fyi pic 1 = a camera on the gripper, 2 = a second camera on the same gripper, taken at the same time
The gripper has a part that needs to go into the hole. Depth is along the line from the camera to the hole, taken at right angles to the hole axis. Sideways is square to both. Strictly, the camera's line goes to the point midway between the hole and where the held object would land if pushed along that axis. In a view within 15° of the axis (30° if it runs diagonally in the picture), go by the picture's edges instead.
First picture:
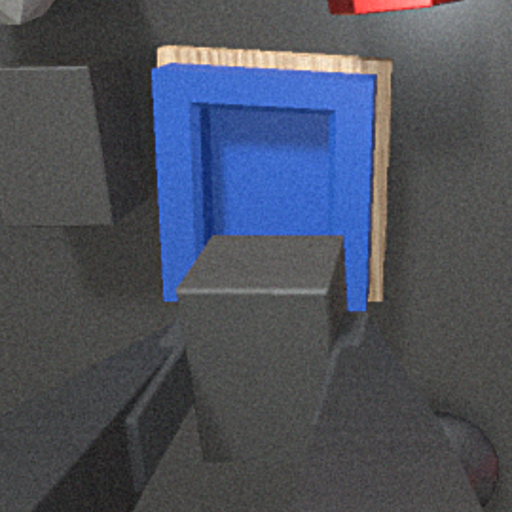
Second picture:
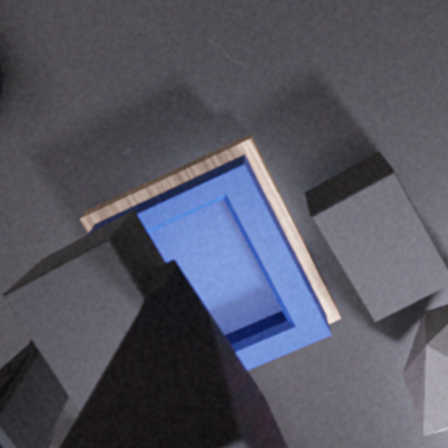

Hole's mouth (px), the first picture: (263, 199)
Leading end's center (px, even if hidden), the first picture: (286, 315)
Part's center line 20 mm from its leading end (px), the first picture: (263, 377)
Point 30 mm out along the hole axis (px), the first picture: (226, 249)
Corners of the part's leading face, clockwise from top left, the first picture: (216, 235), (342, 236), (350, 387), (236, 387)
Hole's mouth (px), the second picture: (209, 285)
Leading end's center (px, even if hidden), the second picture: (129, 300)
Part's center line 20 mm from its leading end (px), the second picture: (105, 341)
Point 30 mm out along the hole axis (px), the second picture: (199, 344)
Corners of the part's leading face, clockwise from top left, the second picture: (45, 258), (134, 211), (212, 341), (125, 385)
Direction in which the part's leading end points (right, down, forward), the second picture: [0.04, -0.16, 0.99]
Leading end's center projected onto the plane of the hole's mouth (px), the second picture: (148, 254)
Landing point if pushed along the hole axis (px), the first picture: (309, 263)

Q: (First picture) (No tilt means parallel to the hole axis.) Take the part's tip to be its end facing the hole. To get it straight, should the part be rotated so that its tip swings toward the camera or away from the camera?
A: Away from the camera

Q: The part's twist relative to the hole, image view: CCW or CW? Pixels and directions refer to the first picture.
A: CCW

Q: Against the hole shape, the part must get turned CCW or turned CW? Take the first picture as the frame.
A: CW

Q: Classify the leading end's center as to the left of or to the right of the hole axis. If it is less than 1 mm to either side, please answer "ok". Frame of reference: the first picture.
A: Right

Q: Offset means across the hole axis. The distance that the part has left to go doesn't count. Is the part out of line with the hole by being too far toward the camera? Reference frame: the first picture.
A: No

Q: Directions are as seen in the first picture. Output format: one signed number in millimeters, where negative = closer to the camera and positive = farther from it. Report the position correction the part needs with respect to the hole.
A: -10

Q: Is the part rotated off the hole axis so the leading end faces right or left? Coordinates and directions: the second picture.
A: Right

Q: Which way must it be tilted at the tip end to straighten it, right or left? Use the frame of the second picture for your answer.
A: left

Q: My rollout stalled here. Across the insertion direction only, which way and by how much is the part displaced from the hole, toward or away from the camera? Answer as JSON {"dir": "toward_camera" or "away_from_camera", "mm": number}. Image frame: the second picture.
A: {"dir": "toward_camera", "mm": 5}
